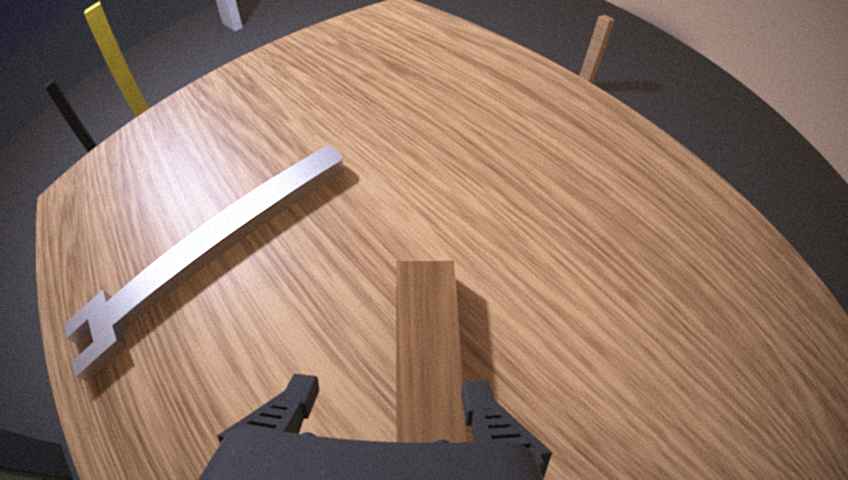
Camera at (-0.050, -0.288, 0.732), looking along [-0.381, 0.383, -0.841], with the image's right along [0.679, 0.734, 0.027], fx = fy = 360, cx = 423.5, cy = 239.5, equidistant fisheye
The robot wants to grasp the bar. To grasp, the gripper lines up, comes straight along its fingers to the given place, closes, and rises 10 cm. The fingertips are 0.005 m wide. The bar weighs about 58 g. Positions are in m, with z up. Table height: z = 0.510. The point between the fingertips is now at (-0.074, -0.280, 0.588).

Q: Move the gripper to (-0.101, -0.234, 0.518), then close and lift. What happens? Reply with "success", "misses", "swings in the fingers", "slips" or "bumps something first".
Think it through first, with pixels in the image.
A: Open fingertips: (377, 324) and (468, 326)
Their height above the table: 0.008 m
Way in: clear.
The fingers overlap it by 0.021 m from their tips.
Width at the pads: 0.037 m
Once gripped, the pads press on it head-on.
Weight: about 58 g
Center of mass: (427, 359)
The pads can hold that.
Answer: success
